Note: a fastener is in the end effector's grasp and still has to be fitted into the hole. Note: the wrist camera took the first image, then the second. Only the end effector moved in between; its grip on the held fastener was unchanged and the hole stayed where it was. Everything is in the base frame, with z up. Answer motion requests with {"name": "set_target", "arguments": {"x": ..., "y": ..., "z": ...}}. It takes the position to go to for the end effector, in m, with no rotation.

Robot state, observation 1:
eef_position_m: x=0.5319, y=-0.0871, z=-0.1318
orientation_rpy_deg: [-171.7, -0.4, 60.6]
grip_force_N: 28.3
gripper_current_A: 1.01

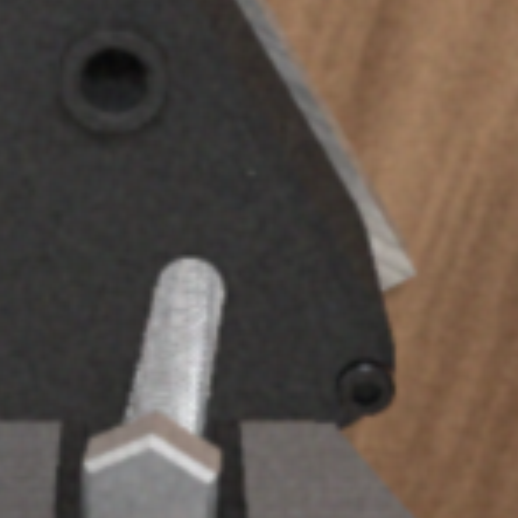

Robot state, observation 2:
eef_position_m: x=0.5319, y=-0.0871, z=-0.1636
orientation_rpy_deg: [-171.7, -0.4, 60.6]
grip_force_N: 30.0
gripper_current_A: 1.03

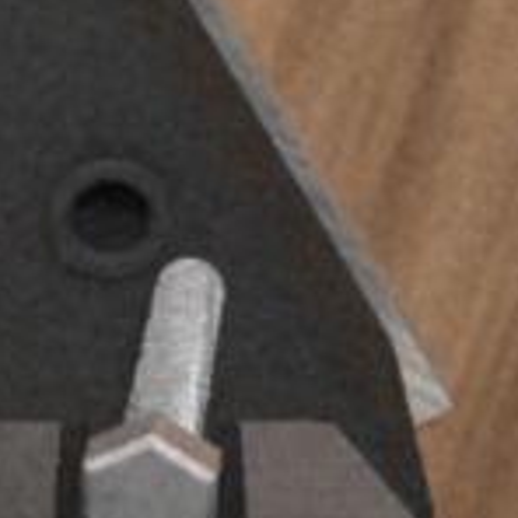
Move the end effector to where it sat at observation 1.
{"name": "set_target", "arguments": {"x": 0.5319, "y": -0.0871, "z": -0.1318}}
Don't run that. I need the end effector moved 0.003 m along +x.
{"name": "set_target", "arguments": {"x": 0.5349, "y": -0.0871, "z": -0.1636}}
